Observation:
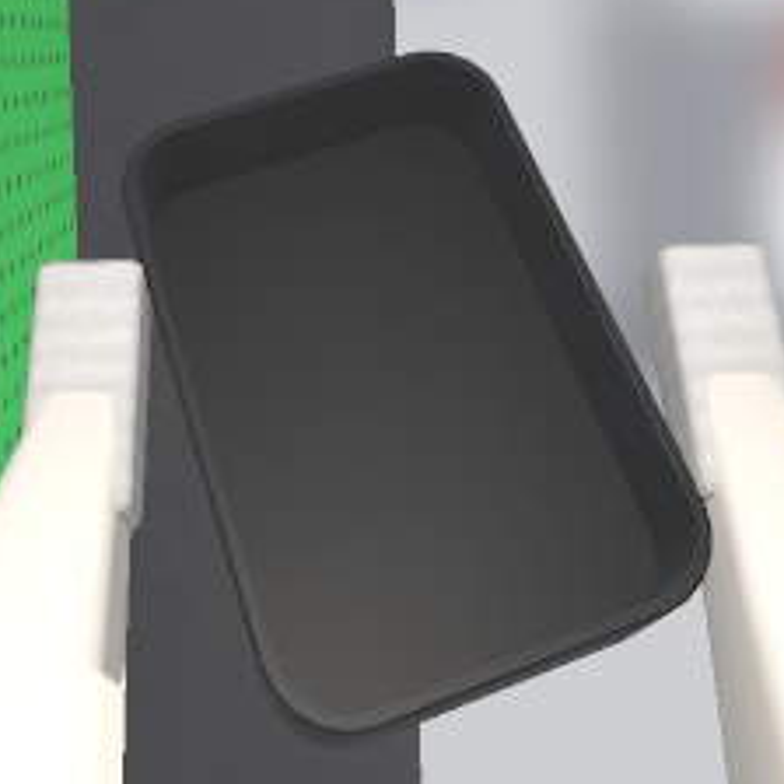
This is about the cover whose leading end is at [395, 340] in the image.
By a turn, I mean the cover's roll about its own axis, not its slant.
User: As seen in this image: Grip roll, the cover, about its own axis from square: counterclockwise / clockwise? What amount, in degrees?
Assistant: counterclockwise, 18 degrees
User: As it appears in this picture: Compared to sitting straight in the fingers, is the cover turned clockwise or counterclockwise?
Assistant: counterclockwise
